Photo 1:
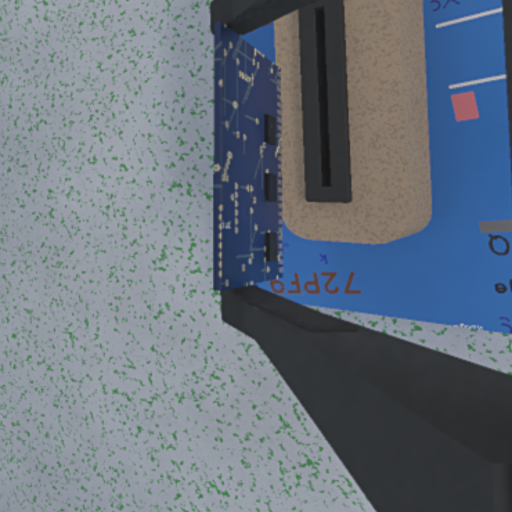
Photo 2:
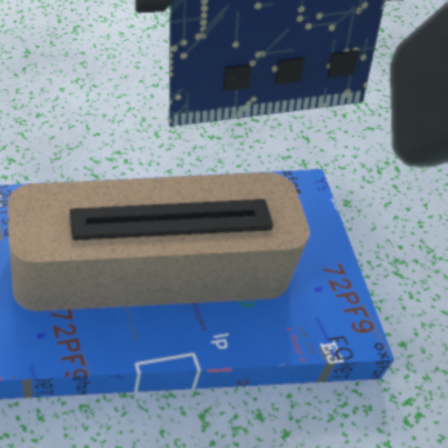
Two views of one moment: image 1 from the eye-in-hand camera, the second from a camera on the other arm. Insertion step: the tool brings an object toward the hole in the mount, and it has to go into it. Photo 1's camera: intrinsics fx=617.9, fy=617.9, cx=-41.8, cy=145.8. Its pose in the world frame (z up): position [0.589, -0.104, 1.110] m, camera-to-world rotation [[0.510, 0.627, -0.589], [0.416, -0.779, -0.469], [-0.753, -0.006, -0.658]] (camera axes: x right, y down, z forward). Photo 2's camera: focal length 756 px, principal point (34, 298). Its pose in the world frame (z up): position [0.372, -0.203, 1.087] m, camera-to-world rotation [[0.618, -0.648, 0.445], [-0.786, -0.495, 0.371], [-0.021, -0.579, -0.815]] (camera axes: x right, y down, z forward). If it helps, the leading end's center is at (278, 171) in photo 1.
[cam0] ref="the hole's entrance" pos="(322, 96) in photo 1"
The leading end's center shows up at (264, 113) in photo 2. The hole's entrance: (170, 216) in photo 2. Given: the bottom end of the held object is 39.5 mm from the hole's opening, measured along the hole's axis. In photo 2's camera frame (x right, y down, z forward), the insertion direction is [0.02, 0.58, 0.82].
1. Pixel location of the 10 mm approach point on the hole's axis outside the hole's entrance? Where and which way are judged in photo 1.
(310, 94)
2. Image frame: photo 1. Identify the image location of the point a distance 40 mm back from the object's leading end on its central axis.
(230, 157)
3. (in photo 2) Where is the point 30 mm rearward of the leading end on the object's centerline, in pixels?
(276, 11)
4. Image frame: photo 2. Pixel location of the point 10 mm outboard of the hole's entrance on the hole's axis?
(174, 195)
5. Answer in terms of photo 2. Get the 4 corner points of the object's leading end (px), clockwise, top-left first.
(171, 124), (358, 100), (360, 103), (172, 127)
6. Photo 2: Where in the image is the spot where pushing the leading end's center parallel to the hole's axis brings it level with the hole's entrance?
(237, 208)
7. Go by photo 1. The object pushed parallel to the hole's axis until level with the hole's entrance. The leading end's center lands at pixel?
(332, 168)
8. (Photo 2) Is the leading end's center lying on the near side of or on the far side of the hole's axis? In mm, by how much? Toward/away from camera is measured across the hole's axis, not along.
far side, 9 mm
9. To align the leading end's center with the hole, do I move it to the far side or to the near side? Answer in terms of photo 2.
near side
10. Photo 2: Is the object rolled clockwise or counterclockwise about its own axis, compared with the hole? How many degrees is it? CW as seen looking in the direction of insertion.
0 deg
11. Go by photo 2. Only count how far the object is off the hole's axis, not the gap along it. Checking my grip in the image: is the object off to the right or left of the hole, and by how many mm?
Right, 20 mm
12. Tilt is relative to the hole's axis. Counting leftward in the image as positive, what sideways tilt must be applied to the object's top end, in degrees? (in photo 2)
-8°
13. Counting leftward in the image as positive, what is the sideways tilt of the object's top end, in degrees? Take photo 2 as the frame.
8°
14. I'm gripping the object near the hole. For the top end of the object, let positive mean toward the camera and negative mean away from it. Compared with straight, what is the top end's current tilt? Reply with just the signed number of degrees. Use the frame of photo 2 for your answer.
-6
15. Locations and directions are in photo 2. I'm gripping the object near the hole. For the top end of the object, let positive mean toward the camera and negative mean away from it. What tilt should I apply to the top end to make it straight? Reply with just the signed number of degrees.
6
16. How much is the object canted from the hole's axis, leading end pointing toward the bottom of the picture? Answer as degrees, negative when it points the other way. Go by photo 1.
6
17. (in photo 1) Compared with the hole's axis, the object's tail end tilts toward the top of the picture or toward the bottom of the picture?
up
